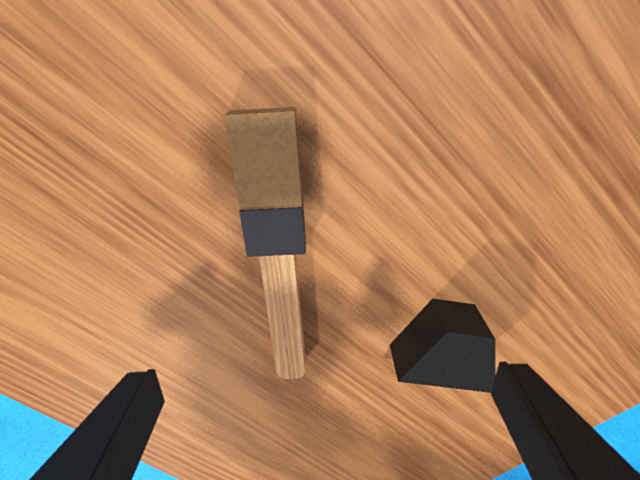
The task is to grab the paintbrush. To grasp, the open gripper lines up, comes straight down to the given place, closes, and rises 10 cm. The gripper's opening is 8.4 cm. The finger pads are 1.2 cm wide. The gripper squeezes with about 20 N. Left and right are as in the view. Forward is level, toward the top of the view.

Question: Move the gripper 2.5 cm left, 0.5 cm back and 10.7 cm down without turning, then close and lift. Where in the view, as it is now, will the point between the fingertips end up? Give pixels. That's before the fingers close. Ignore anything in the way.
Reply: (273, 220)

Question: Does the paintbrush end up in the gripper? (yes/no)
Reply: yes

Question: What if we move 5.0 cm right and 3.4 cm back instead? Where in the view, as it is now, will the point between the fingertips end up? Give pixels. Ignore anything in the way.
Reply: (495, 463)

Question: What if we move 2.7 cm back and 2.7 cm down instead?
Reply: (324, 374)

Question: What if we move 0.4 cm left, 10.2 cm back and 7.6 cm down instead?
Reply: (315, 403)

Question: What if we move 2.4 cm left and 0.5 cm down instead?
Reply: (234, 367)
